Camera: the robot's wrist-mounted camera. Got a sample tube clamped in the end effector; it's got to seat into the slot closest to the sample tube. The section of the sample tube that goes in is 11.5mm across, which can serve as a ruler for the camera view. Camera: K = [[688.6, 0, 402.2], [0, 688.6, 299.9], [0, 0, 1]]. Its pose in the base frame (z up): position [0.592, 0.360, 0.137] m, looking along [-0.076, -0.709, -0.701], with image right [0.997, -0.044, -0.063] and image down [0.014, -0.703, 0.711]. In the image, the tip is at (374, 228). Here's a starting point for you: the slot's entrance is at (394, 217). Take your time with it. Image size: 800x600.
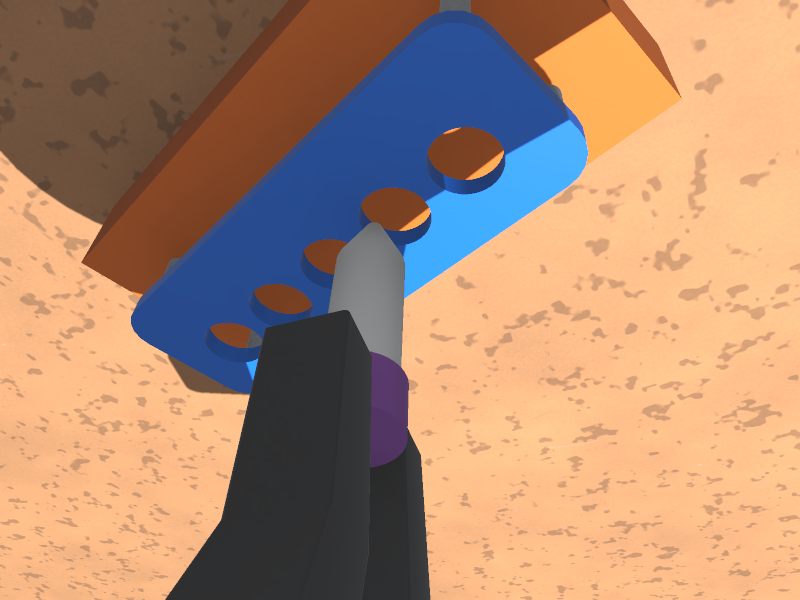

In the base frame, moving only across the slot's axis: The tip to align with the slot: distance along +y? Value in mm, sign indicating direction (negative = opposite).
+1.0
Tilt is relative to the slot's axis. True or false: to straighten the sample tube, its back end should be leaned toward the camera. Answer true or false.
false
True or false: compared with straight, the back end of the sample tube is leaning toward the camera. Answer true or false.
true
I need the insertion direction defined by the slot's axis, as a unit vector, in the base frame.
[0.00, 0.00, -1.00]
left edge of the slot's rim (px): (358, 212)
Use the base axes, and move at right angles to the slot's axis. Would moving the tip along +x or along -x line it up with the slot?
+x
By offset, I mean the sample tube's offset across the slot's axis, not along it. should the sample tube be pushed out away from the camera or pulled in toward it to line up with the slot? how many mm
pulled in toward the camera, 1.5 mm
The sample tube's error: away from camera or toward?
Away from the camera.
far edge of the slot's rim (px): (390, 245)
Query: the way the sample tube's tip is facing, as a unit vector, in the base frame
[-0.04, -0.05, -1.00]
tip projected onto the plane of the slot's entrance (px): (375, 221)
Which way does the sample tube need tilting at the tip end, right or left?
Right
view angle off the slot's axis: 38.8 degrees
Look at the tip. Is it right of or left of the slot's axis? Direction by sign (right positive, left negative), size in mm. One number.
-3.3
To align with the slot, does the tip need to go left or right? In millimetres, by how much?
3.3 mm right
